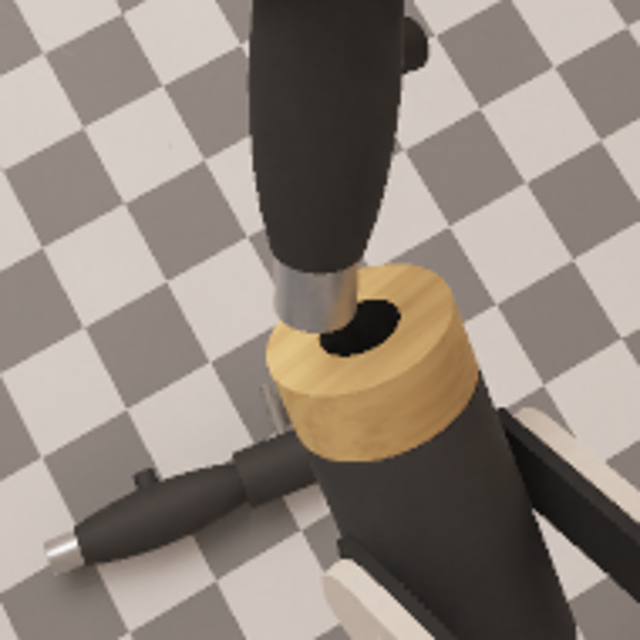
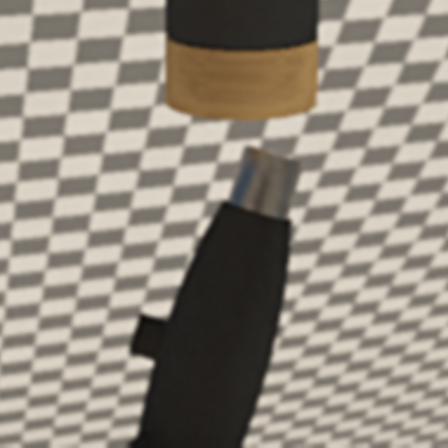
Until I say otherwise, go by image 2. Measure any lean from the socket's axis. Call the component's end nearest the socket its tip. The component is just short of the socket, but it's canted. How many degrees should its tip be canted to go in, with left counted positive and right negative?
+16°
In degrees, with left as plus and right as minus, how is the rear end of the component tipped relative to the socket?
+16°
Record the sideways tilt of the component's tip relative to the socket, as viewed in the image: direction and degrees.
Right, 16°
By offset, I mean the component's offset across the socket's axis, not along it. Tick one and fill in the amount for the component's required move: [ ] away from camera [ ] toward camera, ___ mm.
Away from camera, 1.4 mm
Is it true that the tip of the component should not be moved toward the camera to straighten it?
No
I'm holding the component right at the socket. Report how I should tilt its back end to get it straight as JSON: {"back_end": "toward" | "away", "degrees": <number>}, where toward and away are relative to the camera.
{"back_end": "away", "degrees": 13}
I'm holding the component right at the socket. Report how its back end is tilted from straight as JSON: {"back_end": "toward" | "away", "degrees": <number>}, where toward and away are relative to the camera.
{"back_end": "toward", "degrees": 13}
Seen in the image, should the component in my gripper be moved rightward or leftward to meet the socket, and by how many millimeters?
Leftward, 3.8 mm
